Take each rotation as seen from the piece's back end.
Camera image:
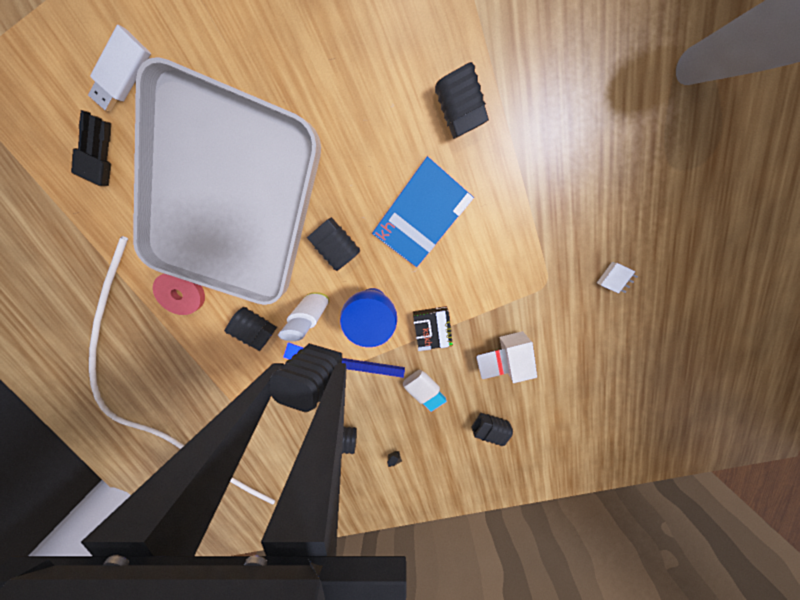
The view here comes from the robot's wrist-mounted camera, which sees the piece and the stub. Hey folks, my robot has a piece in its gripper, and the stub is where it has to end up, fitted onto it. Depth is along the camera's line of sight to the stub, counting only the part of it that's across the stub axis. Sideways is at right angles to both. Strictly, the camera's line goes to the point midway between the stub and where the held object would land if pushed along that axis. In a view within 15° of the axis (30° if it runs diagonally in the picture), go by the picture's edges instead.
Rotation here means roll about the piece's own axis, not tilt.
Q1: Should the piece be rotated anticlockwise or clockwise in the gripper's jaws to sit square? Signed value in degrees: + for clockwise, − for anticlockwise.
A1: -9
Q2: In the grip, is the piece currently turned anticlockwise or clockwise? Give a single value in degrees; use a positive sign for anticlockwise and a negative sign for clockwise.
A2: -9
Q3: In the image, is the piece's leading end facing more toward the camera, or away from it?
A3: away
